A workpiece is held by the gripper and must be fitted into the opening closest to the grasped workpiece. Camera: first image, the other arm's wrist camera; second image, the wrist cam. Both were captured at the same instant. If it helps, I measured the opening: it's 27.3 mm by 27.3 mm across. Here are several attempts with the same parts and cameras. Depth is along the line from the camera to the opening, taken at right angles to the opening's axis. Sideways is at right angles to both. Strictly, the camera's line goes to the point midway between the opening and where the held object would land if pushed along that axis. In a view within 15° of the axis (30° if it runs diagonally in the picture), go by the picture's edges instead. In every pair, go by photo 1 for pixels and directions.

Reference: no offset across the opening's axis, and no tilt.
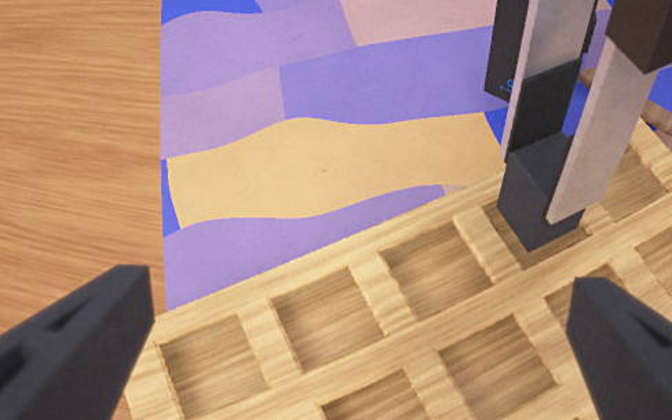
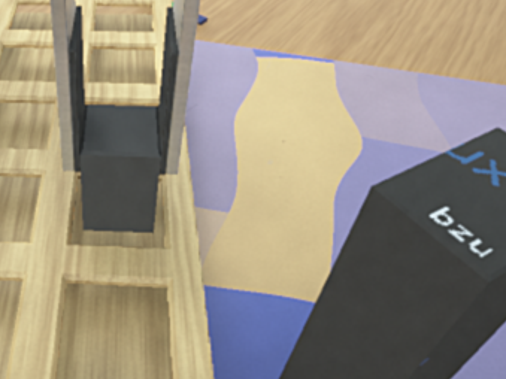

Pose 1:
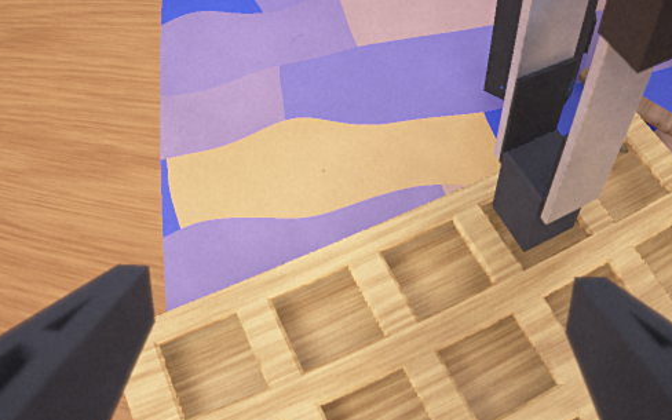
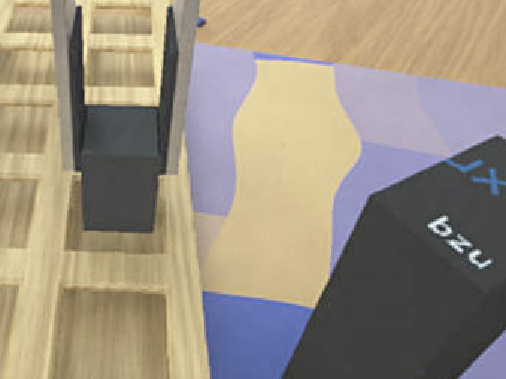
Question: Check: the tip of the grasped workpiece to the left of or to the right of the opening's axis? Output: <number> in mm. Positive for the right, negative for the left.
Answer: -1.4
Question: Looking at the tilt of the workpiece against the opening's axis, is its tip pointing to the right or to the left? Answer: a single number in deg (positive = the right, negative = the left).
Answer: 0
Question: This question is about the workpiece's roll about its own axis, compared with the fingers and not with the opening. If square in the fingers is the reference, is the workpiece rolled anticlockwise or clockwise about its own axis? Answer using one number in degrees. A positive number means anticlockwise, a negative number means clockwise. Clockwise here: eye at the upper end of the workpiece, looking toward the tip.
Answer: 0
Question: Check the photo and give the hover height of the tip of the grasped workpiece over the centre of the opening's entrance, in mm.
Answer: 0.7

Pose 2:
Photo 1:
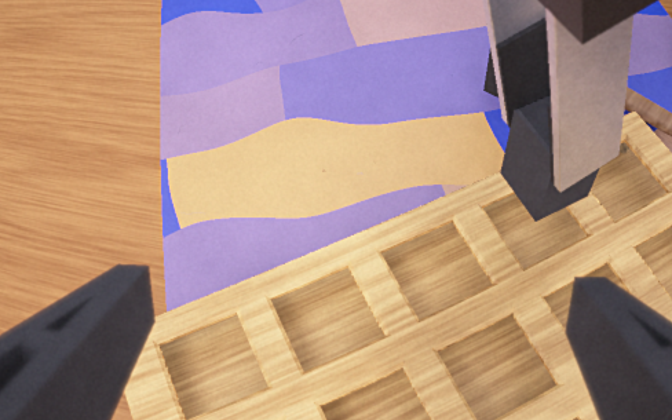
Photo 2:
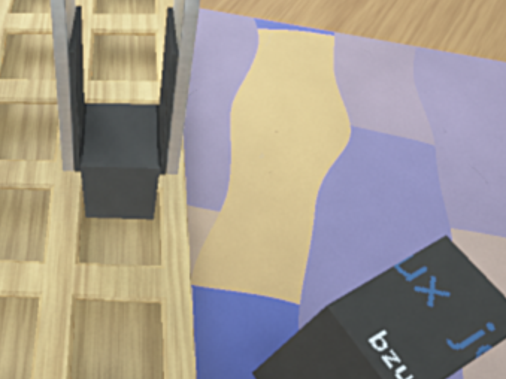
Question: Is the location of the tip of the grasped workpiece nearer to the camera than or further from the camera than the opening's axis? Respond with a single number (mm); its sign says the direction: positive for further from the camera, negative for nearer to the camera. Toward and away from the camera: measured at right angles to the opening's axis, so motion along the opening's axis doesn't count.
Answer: -1.7
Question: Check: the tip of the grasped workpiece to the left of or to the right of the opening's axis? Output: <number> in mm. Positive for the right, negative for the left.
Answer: -1.1
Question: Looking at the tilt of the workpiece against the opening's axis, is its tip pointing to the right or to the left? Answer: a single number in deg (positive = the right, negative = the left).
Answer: 0
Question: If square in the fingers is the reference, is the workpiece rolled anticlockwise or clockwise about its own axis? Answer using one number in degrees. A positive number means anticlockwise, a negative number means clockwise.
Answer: 0
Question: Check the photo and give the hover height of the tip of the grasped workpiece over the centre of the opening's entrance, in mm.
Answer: 21.4

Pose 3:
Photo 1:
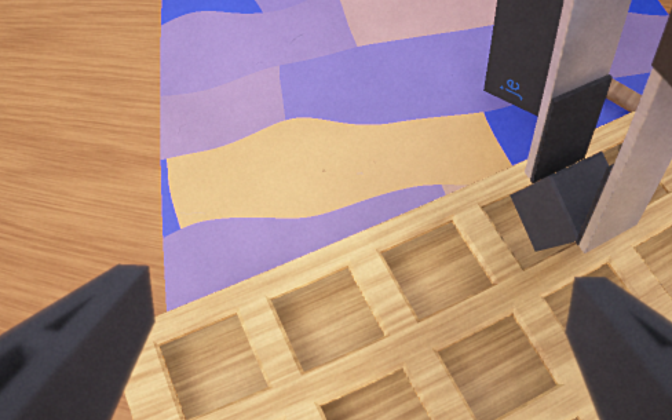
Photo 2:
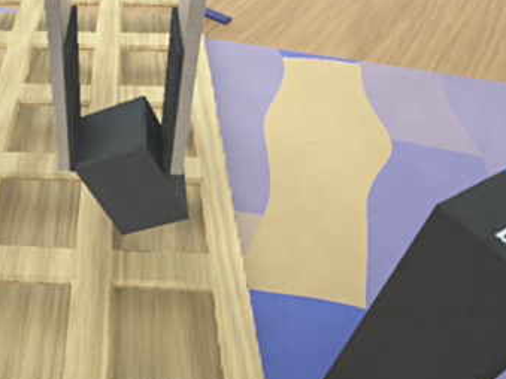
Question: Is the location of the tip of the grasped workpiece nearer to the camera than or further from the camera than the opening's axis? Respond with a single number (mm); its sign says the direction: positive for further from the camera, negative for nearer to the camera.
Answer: -0.2
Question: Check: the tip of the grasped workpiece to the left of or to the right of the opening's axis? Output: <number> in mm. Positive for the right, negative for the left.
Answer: 2.6
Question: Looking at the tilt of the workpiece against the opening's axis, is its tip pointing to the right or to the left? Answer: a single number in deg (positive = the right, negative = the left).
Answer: -19
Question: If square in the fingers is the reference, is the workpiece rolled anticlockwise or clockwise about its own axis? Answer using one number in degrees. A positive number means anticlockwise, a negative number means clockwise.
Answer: 0
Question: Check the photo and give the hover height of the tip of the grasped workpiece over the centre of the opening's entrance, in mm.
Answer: 6.6

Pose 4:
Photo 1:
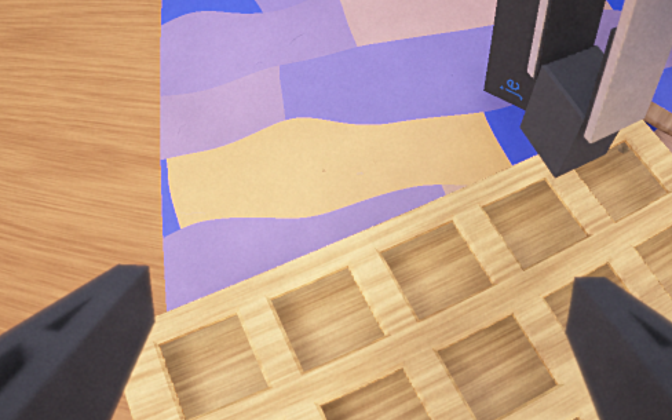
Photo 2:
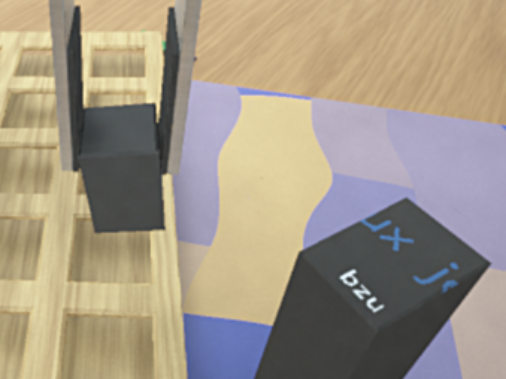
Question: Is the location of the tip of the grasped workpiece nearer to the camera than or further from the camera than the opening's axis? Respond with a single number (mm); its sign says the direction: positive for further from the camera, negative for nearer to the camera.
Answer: 9.9
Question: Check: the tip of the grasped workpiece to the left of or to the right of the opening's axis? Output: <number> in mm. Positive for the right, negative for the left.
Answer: 0.1
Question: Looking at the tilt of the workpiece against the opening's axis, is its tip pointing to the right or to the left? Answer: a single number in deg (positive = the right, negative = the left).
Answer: -5
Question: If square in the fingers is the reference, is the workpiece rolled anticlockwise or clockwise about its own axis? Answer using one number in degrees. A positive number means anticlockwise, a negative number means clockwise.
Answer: 0
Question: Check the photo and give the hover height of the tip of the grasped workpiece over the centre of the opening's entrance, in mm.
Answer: 30.7
